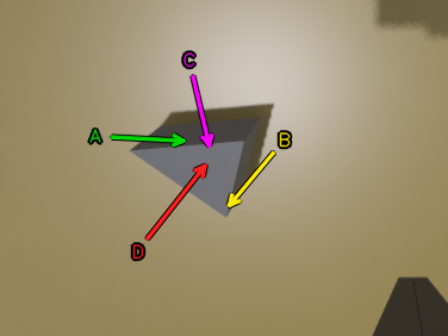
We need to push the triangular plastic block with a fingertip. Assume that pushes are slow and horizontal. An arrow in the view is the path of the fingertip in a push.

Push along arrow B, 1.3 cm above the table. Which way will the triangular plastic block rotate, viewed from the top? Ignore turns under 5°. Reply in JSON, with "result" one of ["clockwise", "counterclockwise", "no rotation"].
{"result": "clockwise"}
